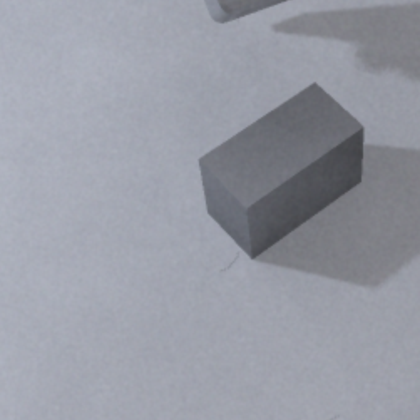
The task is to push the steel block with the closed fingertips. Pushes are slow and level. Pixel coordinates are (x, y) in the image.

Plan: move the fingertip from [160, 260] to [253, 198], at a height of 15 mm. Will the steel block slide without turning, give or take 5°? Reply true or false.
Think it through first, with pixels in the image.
In the image, it goes mostly right.
The center of mass is at [283, 170]. Projected to the push's height, it's at [284, 177].
The push's line passes through the center of mass.
Pushing right, through the center of mass, slides it with almost no turn.
Answer: true
